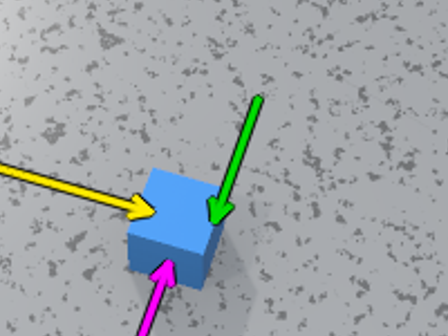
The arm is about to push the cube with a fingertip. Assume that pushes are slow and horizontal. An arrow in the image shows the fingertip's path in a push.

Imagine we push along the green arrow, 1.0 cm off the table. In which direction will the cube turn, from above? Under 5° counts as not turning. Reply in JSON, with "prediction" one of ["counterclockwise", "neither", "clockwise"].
{"prediction": "clockwise"}
